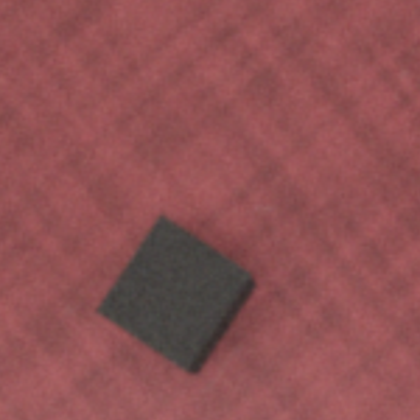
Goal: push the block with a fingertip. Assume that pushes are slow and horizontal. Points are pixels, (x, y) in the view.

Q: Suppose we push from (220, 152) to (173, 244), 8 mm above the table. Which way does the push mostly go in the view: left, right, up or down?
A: down

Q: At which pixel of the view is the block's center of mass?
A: (179, 298)

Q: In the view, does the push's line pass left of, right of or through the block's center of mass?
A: Left of it

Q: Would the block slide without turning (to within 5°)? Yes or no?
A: No
